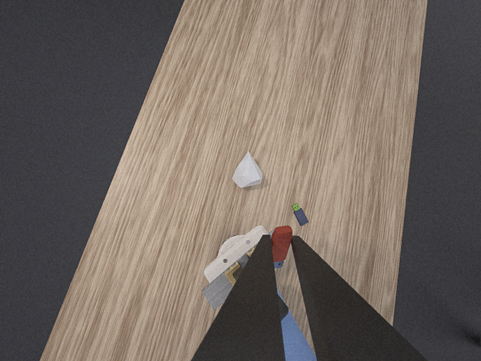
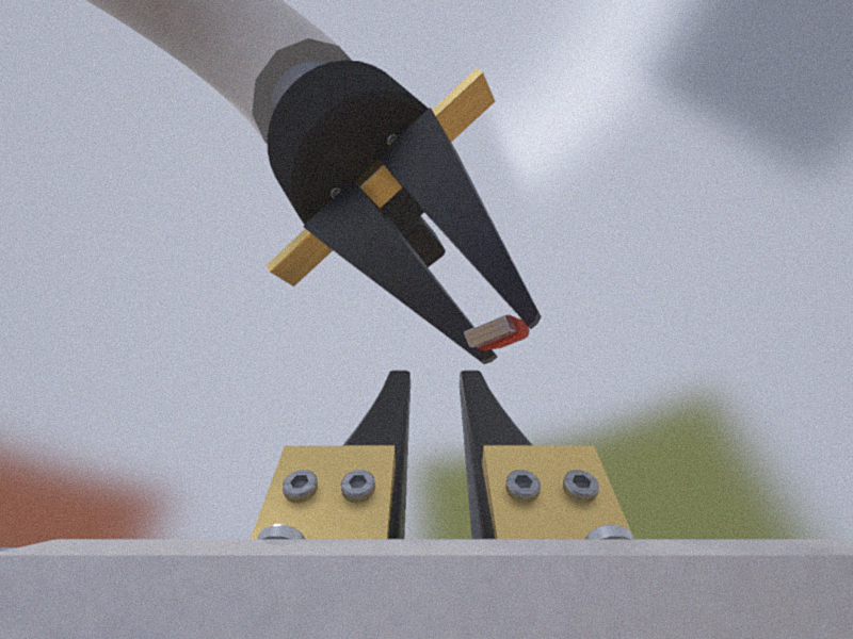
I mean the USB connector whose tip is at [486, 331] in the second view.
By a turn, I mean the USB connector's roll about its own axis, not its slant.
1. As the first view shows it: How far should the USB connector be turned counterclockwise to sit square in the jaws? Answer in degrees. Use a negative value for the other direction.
-18
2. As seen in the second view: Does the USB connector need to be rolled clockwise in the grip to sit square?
no
